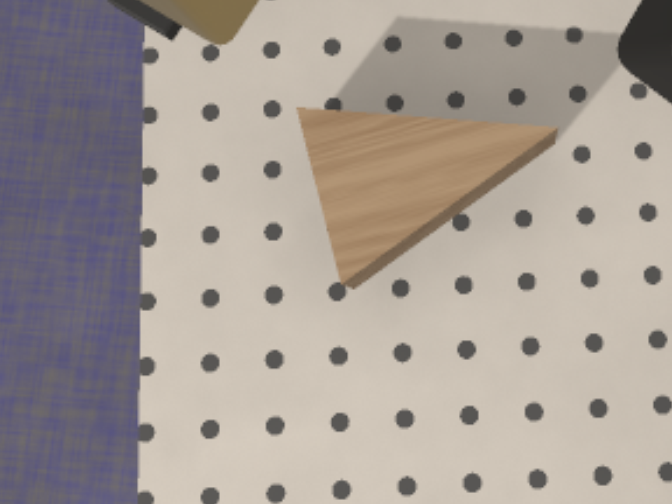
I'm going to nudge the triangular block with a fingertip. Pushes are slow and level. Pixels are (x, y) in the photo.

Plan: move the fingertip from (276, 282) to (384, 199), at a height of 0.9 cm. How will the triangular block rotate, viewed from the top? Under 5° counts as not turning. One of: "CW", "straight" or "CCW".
straight
